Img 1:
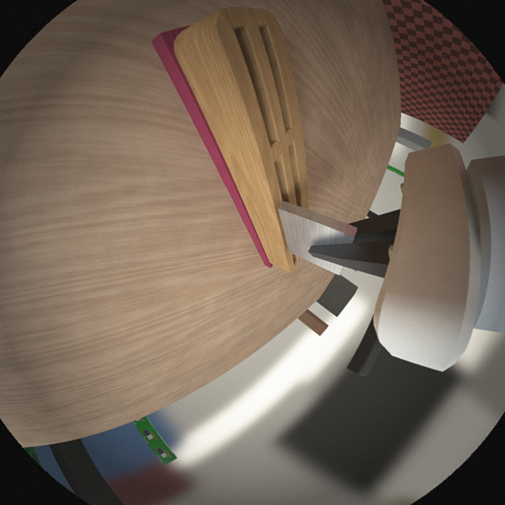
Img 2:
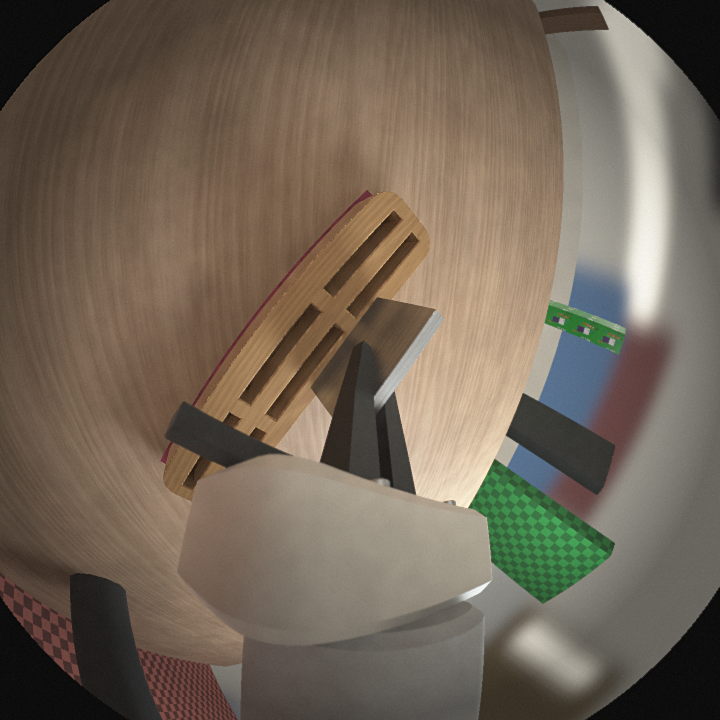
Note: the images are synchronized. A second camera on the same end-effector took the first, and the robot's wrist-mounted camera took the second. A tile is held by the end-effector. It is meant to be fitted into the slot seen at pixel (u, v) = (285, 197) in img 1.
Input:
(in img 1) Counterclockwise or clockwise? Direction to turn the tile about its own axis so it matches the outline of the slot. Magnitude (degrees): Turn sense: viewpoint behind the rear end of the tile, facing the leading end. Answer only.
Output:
2.1° clockwise
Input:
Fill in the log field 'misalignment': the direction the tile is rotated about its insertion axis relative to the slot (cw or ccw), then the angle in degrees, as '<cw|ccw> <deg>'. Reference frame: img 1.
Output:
ccw 2.1
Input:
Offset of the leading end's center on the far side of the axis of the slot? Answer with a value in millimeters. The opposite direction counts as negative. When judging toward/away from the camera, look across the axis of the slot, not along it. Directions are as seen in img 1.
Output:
+15.7
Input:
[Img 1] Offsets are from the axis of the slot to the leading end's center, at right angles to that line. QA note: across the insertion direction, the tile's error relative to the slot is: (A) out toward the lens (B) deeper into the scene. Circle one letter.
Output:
B
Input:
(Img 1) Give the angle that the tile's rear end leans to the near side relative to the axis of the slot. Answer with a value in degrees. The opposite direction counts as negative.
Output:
0.0
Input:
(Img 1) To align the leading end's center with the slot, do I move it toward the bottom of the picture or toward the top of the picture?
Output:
up
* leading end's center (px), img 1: [286, 230]
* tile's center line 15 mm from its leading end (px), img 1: [306, 238]
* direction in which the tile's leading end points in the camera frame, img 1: [-0.79, -0.38, 0.48]
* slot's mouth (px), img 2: [304, 373]
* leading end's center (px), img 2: [347, 344]
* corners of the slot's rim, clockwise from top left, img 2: [335, 324], [344, 332], [276, 420], [265, 414]
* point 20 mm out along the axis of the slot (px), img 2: [316, 390]
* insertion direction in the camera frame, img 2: [-0.42, -0.27, 0.86]
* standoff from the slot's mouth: 1.7 mm
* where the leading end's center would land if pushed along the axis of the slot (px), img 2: [346, 344]
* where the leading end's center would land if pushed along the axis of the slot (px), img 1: [284, 230]
